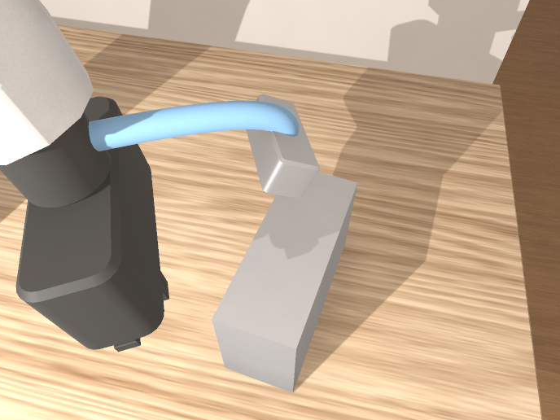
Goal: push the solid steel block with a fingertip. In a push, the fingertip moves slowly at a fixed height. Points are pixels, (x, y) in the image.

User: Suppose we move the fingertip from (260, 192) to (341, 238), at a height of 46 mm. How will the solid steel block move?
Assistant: It slides, and turns clockwise by about 40° (seen from above).
